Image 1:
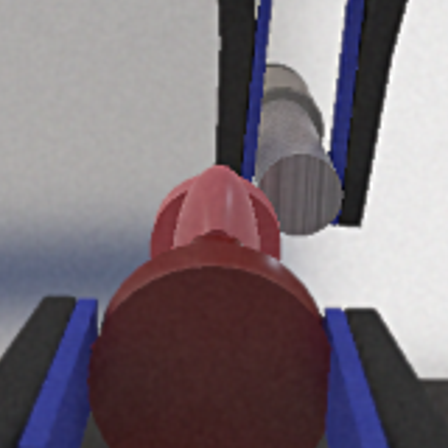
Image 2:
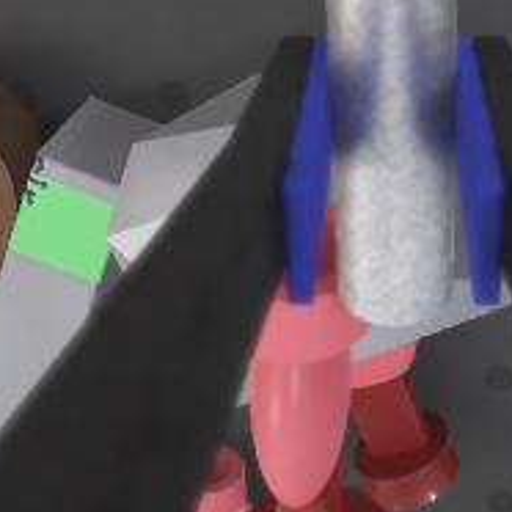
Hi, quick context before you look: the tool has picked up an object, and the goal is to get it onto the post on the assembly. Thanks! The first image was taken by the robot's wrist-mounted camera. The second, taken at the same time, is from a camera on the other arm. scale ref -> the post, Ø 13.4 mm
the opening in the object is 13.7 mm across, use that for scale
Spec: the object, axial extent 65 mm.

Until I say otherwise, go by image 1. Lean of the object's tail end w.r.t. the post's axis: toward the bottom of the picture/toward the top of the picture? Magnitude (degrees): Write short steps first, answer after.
Leading end at (216, 234)
50 mm back along its center line: (213, 337)
If it were straight, that would be at (213, 337)
The difference has a component of 0.0 px toward the bottom of the picture
At about 8.05 px/mm, that's 0.0 / 8.05 = 0.0 mm
Its tail end leans asin(0.0 / 50) = 0° that way
Answer: 0 deg

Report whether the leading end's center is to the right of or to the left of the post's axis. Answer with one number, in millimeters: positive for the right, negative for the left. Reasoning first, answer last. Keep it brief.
Leading end at (216, 234), post at (300, 195)
Gap along the axis ≈ 0.2 mm
Pushed straight on, it lands at (216, 233)
Its miss has a component of 83.5 px to the left
Scale that way ≈ 6.32 px/mm
Offset = 83.5 / 6.32 = 13.2 mm
Answer: -13.2

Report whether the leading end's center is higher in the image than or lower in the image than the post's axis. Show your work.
Leading end at (216, 234), post at (300, 195)
Gap along the axis ≈ 0.2 mm
Pushed straight on, it lands at (216, 233)
Its miss has a component of 38.1 px toward the bottom of the picture
Scale that way ≈ 6.16 px/mm
Offset = 38.1 / 6.16 = 6.2 mm
Answer: Lower
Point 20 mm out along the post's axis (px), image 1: (309, 225)
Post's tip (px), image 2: (395, 286)
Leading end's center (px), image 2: (294, 248)
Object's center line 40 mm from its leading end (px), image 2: (308, 479)
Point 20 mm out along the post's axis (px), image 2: (397, 412)
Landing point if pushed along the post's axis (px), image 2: (294, 247)
